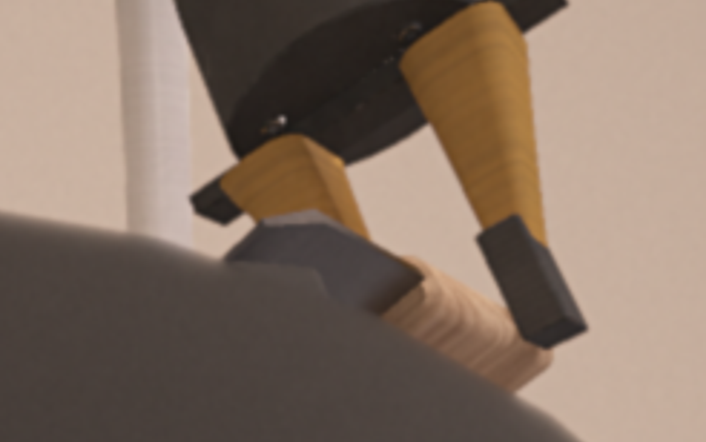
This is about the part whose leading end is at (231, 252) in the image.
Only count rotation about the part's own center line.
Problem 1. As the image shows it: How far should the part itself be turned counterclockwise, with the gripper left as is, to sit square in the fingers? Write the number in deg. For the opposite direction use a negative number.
-13
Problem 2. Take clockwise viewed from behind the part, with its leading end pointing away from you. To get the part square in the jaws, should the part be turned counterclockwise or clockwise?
counterclockwise
